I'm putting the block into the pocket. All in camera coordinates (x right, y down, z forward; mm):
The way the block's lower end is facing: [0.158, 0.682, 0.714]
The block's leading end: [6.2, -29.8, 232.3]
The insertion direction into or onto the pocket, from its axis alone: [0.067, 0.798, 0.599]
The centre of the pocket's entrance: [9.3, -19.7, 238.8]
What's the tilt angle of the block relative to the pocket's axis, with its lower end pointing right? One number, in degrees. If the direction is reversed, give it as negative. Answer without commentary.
5
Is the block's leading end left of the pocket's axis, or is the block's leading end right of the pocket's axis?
left
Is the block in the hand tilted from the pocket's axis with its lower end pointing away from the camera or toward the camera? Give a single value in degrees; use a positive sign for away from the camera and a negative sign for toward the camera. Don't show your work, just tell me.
9
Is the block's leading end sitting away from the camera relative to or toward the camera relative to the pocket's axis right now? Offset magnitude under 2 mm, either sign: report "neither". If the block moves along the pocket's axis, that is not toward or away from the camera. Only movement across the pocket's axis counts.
neither
